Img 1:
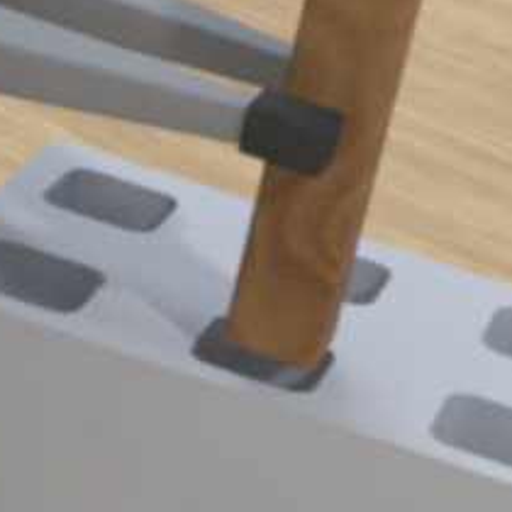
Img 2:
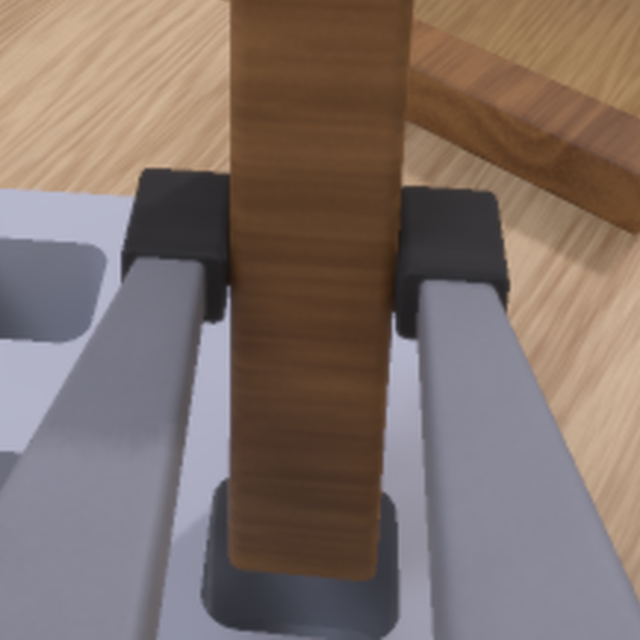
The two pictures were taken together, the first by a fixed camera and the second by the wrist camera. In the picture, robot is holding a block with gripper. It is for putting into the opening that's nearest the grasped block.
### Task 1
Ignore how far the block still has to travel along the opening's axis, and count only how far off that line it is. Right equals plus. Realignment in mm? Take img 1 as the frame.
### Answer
-2.0 mm

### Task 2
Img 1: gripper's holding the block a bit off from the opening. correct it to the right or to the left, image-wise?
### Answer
to the left

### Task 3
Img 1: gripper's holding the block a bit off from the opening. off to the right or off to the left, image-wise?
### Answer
to the right
